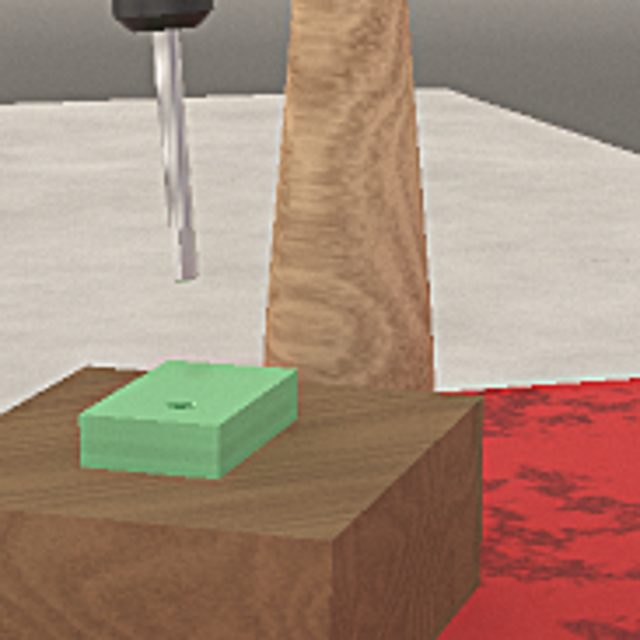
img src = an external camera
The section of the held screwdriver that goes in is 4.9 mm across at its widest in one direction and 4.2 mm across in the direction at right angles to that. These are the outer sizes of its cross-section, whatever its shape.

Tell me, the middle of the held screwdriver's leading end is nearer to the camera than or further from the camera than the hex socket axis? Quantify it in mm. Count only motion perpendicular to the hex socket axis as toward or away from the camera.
Can't tell exactly from this view: probably between 9 mm nearer and 4 mm further. I'd look again from closer, or from another side.

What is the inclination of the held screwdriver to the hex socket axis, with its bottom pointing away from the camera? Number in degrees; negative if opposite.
-3

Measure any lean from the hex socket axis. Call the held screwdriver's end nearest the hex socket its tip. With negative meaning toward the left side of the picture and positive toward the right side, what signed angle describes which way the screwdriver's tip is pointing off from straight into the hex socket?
+4°

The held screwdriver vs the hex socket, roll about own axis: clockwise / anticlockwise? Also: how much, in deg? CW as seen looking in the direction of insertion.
Hard to tell from this view: probably between 25° clockwise and 37° anticlockwise. I'd look again from closer, or from another side.
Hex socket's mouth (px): [181, 405]
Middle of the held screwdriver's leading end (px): [186, 279]
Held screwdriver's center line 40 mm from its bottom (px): [168, 66]
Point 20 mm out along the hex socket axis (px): [180, 301]
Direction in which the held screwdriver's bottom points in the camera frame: [0.09, 0.99, 0.13]
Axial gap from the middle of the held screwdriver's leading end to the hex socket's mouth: 24 mm
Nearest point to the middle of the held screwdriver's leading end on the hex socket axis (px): [180, 279]
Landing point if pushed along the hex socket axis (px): [187, 405]
